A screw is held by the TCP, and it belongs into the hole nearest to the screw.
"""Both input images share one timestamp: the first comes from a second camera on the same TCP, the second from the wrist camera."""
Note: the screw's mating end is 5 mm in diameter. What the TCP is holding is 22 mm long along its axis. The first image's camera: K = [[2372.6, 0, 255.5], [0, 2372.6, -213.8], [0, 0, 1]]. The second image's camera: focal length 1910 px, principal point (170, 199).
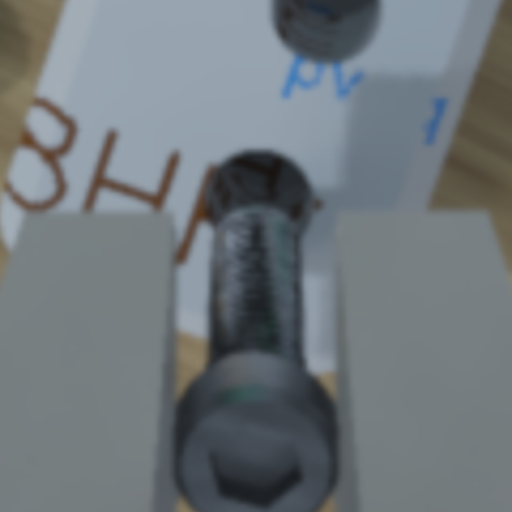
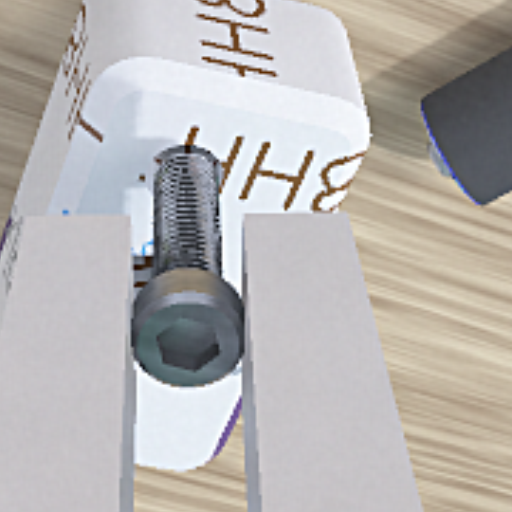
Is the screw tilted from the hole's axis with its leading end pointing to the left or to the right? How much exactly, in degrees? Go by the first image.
left, 6°
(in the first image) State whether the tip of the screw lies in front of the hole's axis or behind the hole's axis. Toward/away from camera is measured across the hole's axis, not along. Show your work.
The first image: leading end at (256, 245), hole at (259, 202)
The second image: leading end at (186, 179), hole at (183, 175)
Let g be the gap along the axis, d the offset away from the first image's camera, and s the offset to the right in the first image
s ≈ 0.4 mm
In the first image it looks 2.3 mm out along the axis: 0.29 g + 0.96 d = 2.3
In the second image it looks 0.3 mm out along the axis: 0.63 g - 0.74 d - 0.25 s = 0.3
Solving: g = 2.5 mm, d = 1.6 mm
Answer: behind
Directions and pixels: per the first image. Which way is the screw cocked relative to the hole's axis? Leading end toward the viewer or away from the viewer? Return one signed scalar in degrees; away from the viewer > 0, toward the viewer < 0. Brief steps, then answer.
Leading end at (256, 245)
20 mm back along its center line: (256, 443)
If it were straight, that would be at (224, 376)
The difference has a component of 59.2 px away from the viewer
At about 20.99 px/mm, that's 59.2 / 20.99 = 2.8 mm
Its back end leans asin(2.8 / 20) = 8° that way, so its leading end points toward the viewer
Answer: -8
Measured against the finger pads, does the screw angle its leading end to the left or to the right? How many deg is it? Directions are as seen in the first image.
0°
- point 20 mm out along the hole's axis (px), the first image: (228, 322)
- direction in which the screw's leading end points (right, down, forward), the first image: [0.00, -0.27, 0.96]
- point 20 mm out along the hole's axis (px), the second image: (206, 356)
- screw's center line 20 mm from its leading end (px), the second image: (188, 327)
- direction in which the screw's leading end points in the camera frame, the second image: [0.00, -0.51, 0.86]
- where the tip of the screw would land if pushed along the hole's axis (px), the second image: (183, 159)
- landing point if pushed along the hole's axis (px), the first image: (259, 232)
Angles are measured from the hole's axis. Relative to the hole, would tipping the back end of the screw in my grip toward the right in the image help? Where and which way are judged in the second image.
Yes
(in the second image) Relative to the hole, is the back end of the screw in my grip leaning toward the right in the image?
No
